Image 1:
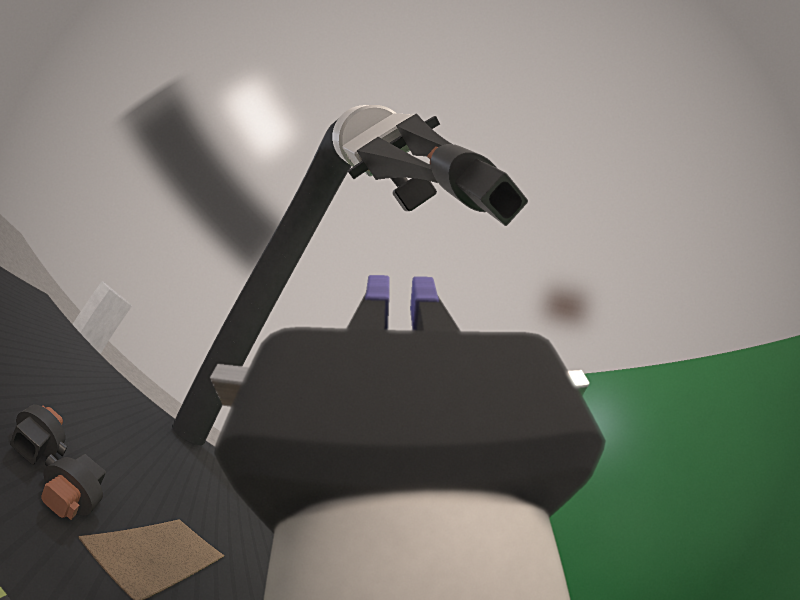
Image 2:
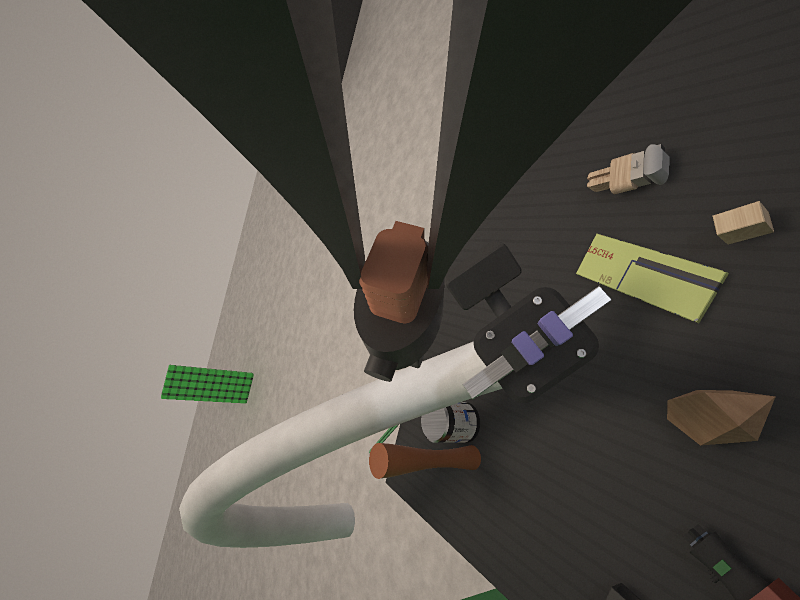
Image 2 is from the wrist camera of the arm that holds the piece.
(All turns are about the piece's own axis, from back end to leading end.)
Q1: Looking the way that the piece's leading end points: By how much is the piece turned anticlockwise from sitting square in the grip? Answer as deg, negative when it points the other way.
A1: -19
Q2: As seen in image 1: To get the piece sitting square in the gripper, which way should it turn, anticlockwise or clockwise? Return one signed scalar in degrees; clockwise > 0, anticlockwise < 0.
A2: 19
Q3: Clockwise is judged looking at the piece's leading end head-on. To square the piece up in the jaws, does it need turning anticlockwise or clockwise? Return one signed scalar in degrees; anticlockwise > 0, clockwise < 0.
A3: -19
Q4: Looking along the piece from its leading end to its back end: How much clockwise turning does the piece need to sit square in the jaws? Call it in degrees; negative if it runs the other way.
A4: 19
